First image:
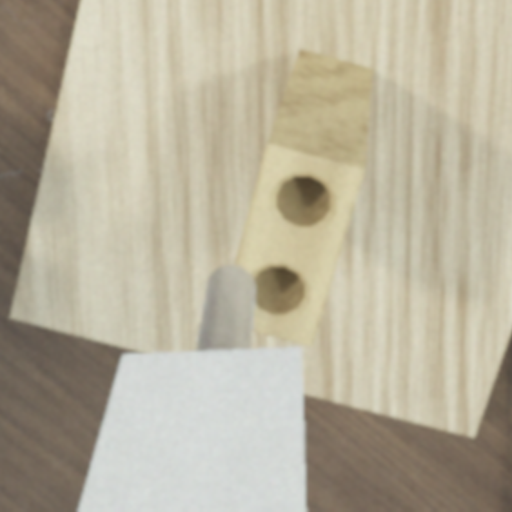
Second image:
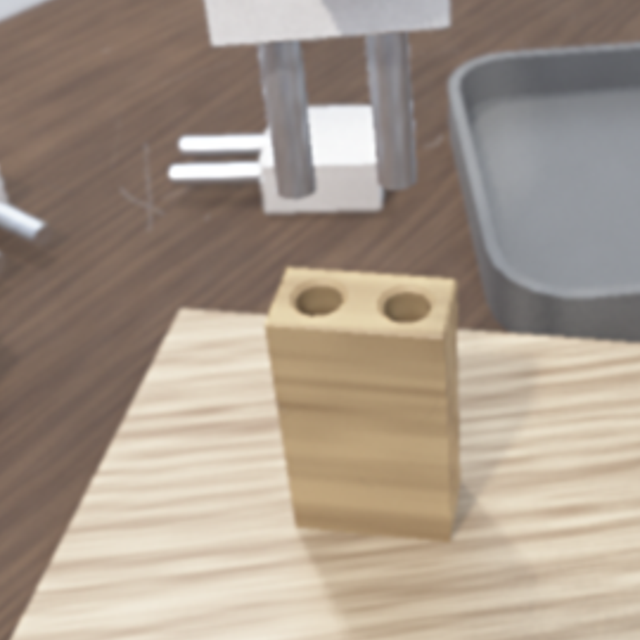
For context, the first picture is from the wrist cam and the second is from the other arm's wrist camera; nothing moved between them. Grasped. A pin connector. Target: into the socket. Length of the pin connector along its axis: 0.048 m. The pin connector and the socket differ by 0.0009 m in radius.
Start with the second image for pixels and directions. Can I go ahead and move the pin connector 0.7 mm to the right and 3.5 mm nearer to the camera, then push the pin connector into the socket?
No. That move goes the wrong way. Swing the pin connector's back end 6° nearer to the camera, pivoting on its tip. Turn it 15° clockwise, as seen from its back end. Shift the pin connector 0.7 mm to the right and 3.5 mm further from the camera. Then guide it straight in.
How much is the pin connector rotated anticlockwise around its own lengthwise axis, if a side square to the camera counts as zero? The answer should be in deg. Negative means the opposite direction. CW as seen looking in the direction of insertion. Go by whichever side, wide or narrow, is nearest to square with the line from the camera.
0
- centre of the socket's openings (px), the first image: [289, 249]
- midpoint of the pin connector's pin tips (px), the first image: [231, 343]
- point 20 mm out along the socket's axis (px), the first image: [269, 343]
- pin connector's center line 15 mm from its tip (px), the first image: [222, 443]
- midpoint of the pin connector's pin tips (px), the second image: [347, 185]
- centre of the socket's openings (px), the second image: [362, 300]
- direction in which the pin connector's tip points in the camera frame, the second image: [0.03, 0.88, 0.47]
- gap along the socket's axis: 21.3 mm
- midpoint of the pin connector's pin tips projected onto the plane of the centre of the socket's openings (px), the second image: [359, 318]
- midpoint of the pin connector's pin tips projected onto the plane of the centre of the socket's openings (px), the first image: [260, 243]
